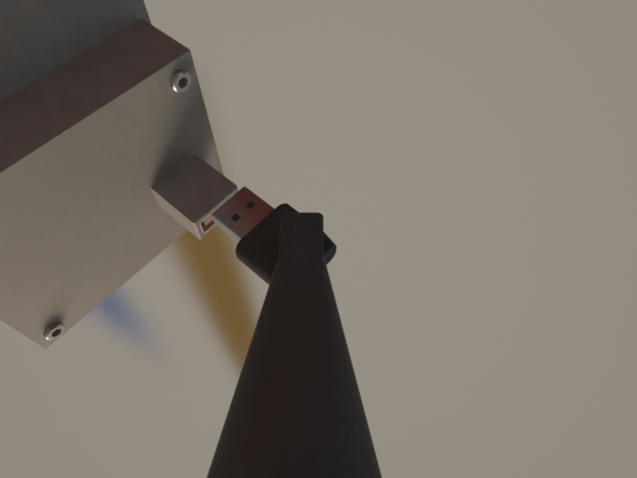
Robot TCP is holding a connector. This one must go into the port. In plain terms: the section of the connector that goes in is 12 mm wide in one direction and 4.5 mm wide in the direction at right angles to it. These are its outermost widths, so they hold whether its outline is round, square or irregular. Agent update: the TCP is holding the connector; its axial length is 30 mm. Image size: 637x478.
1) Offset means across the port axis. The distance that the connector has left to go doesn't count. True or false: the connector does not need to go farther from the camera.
False

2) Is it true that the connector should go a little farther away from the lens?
Yes
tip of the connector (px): (229, 204)
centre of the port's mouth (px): (219, 213)
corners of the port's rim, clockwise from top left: (200, 222), (234, 194), (236, 204), (204, 232)
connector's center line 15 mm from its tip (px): (270, 236)
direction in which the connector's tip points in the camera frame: [-0.75, -0.57, 0.34]
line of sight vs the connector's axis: 59.3°
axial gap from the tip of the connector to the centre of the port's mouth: 5.0 mm
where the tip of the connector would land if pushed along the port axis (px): (216, 194)
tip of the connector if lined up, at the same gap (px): (231, 223)
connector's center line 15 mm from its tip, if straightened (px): (270, 236)
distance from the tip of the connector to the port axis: 8.3 mm
